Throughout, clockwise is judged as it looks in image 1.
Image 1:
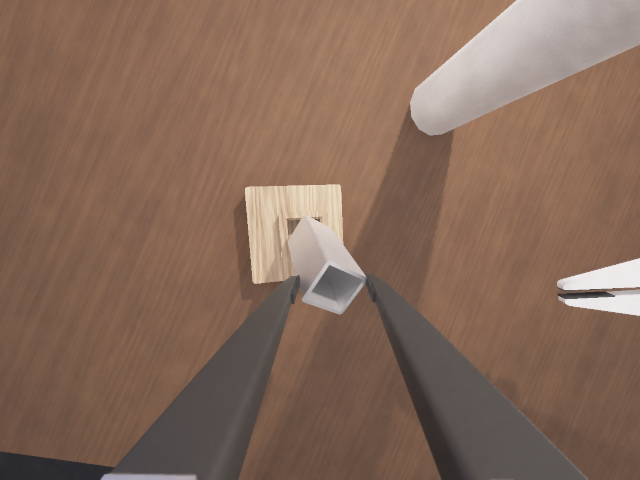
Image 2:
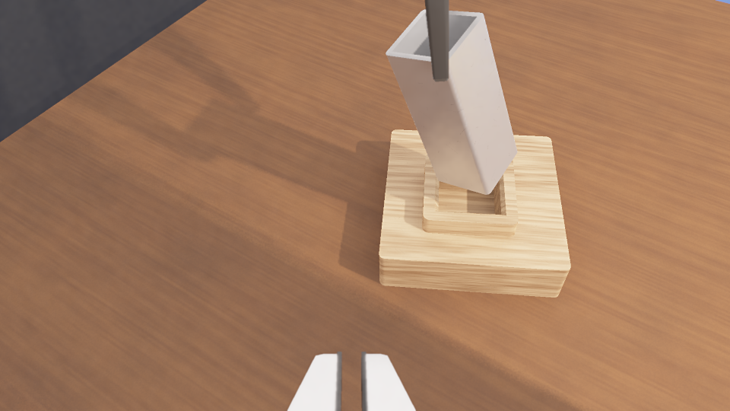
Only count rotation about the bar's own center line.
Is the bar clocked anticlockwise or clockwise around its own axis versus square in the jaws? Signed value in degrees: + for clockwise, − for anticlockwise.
35
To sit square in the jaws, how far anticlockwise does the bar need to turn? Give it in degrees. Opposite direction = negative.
35
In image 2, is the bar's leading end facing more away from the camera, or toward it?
Away
